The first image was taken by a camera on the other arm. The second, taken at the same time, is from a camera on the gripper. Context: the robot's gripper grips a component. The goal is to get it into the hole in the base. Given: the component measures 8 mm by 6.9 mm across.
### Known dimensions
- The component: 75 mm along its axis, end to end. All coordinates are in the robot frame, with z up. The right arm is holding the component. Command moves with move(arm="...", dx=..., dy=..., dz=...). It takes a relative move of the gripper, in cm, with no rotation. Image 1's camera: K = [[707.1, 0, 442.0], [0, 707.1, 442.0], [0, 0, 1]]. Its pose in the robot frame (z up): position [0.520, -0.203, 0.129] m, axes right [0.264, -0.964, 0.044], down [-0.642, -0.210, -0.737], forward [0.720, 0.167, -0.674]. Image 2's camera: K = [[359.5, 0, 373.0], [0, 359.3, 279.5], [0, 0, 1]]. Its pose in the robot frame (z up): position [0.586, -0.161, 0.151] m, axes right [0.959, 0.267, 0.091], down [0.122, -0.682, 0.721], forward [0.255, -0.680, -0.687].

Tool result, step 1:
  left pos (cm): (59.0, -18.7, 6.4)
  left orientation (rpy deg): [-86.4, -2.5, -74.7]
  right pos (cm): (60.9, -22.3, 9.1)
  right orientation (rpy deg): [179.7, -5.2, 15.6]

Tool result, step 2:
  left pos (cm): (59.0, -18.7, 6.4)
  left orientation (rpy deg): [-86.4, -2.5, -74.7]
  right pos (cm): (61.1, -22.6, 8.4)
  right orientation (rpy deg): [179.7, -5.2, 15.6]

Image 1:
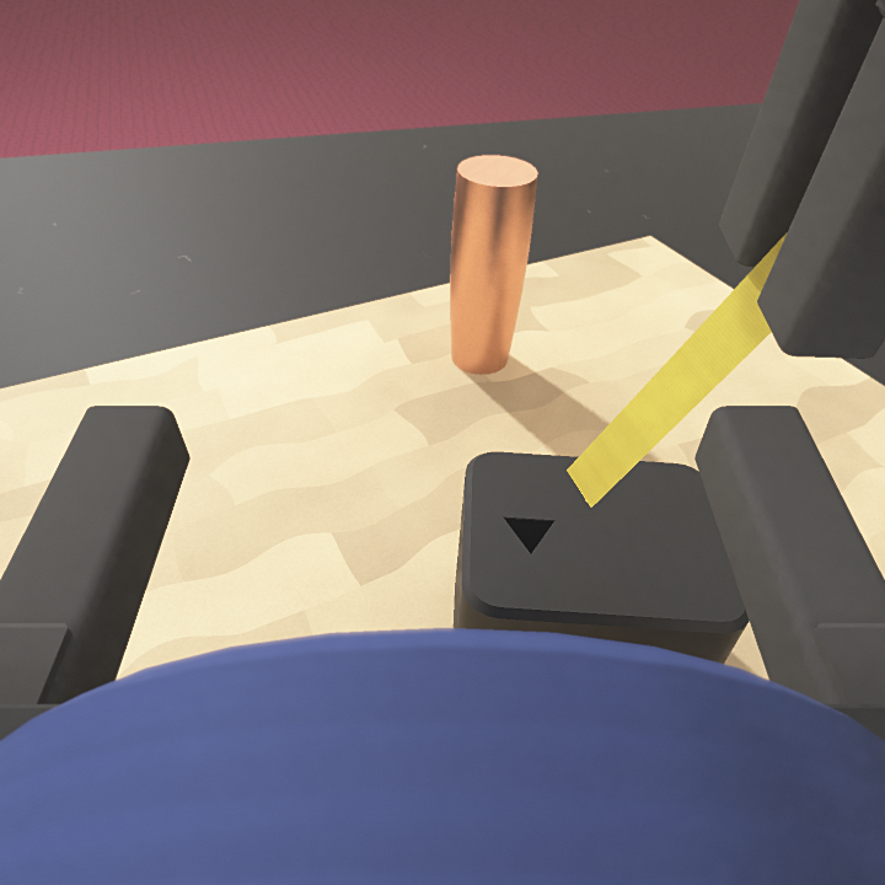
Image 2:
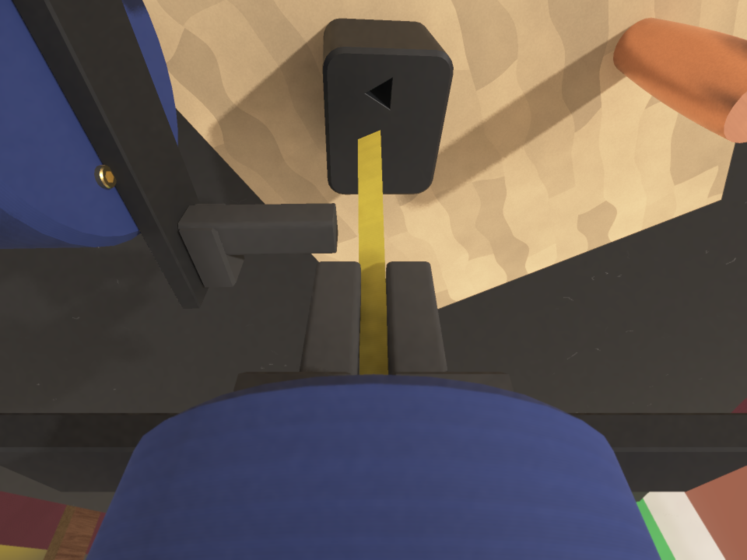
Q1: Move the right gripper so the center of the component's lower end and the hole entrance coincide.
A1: move(arm="right", dx=0.3, dy=0.8, dz=-1.7)

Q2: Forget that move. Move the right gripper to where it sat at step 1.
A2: move(arm="right", dx=-0.2, dy=0.3, dz=0.7)

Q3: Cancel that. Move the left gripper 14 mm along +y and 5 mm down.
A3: move(arm="left", dx=0.0, dy=1.4, dz=-0.5)

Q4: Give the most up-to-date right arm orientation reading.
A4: [179.7, -5.2, 15.6]
